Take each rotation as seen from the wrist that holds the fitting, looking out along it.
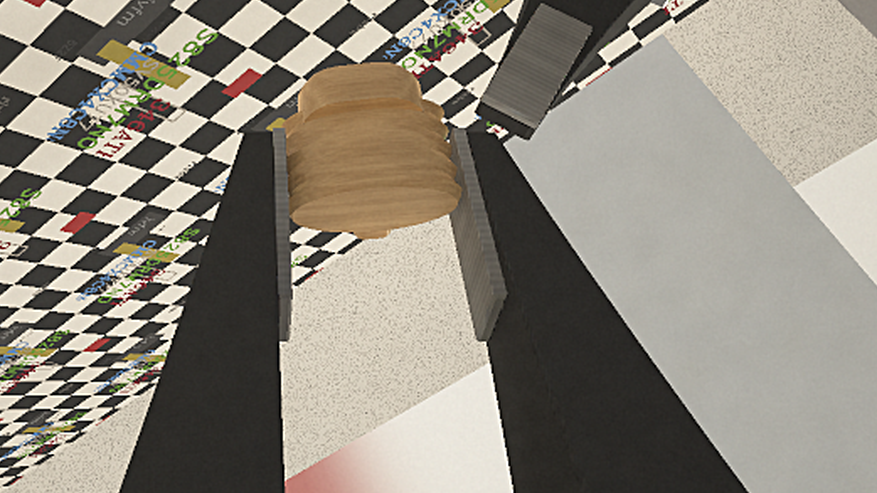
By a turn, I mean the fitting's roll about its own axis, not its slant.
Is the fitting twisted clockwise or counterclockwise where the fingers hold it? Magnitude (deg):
8° counterclockwise
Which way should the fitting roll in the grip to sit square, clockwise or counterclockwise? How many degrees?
8° clockwise
